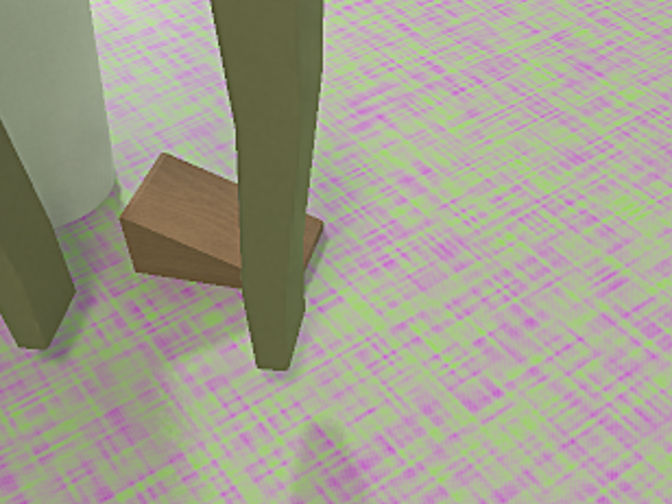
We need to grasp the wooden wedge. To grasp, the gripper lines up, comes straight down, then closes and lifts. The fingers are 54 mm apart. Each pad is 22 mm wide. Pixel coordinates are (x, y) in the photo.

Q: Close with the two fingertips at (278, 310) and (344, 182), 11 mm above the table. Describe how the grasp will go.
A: The fingers miss it, and close on air.
